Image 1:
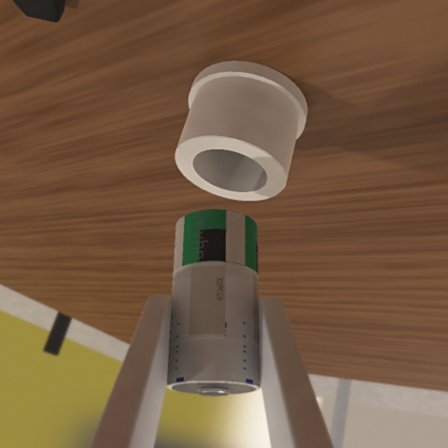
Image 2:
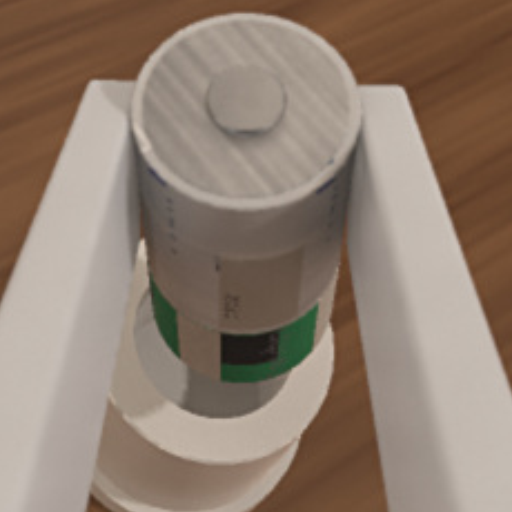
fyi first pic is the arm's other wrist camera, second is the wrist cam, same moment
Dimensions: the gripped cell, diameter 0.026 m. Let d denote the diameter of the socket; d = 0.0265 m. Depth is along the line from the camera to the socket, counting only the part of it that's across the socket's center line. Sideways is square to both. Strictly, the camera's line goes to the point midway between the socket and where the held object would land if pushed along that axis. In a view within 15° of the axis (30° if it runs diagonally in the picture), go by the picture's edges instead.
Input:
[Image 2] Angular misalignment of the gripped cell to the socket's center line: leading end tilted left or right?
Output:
Right
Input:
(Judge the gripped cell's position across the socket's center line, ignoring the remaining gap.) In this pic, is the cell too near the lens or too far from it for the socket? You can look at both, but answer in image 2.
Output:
Too near
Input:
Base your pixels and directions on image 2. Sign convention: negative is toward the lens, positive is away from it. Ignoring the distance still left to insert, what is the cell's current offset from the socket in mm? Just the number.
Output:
-3.7
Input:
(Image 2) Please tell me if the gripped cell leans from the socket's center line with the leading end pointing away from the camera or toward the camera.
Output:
Away
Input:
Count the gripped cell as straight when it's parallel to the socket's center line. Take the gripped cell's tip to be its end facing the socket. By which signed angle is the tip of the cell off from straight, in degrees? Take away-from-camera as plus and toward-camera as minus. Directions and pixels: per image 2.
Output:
+6°
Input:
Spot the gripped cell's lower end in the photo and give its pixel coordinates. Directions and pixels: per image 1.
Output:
(216,226)
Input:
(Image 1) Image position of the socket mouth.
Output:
(229,171)
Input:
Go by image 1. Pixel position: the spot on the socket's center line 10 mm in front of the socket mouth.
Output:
(222,196)
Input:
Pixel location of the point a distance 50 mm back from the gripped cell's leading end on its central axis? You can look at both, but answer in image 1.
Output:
(213,389)
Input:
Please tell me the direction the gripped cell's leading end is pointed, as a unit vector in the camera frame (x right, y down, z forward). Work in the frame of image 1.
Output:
[0.02, -0.91, 0.42]
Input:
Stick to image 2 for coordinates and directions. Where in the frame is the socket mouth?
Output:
(215,334)
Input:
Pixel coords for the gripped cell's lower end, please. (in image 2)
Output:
(242,293)
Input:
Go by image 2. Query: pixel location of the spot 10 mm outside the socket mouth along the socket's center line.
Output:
(230,308)
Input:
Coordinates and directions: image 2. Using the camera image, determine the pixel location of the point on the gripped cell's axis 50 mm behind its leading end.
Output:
(246,103)
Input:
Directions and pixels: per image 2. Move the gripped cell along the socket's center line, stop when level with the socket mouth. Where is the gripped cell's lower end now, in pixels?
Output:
(207,355)
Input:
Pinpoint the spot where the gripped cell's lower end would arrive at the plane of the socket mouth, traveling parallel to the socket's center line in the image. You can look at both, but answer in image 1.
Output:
(233,167)
